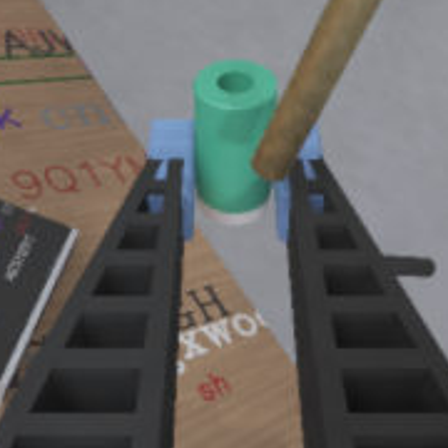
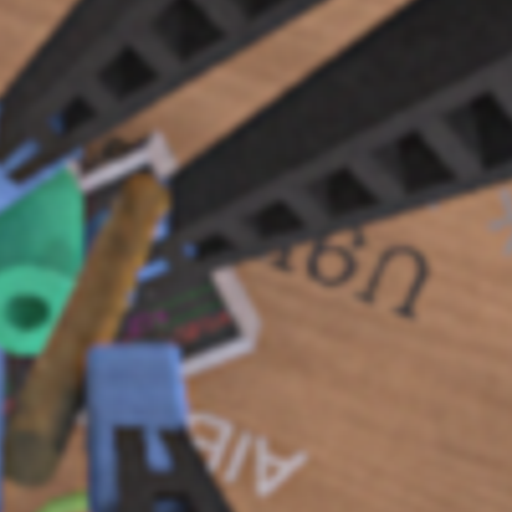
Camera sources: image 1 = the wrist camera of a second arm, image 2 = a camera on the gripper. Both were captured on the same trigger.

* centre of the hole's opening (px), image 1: [235, 82]
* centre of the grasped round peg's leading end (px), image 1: [269, 167]
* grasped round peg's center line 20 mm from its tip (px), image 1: [316, 75]
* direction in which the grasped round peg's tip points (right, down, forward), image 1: [-0.32, 0.72, 0.61]
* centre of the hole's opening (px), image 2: [26, 312]
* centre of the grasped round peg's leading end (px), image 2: [143, 196]
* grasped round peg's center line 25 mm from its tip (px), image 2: [109, 273]
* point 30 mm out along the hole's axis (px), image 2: [24, 458]
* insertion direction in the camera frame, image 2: [0.00, -0.72, 0.69]
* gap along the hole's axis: 1 mm
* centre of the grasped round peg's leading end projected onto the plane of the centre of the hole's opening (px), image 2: [143, 191]
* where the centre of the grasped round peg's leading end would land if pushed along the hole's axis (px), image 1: [268, 173]
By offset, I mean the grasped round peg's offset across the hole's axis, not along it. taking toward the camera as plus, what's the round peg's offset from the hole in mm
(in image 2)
+21 mm
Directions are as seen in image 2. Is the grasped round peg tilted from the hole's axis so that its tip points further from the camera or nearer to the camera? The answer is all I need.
further
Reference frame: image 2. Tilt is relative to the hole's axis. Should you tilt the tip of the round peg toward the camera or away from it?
toward
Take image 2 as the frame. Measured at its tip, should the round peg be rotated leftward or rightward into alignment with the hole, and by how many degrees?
Leftward, 12°
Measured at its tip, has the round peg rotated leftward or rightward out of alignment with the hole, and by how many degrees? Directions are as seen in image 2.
Rightward, 12°
